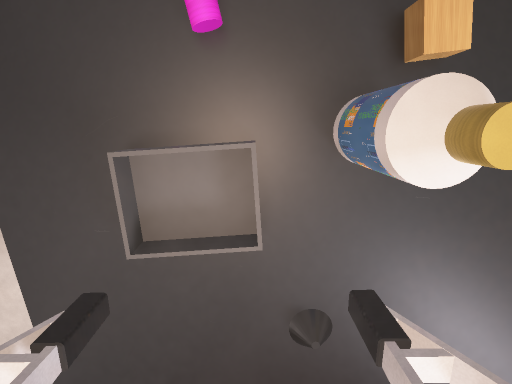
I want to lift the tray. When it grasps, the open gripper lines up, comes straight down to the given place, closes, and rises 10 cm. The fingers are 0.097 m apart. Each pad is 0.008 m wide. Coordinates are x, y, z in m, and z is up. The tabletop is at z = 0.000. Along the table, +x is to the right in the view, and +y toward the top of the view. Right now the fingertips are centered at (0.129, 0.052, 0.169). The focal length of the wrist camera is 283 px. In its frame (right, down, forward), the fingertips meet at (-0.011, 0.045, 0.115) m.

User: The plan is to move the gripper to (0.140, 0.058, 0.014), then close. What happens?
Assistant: It's held firmly, and lifts cleanly.

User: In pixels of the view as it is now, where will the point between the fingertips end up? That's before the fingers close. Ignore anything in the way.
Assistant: (253, 195)

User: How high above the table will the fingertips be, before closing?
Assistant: 0.014 m
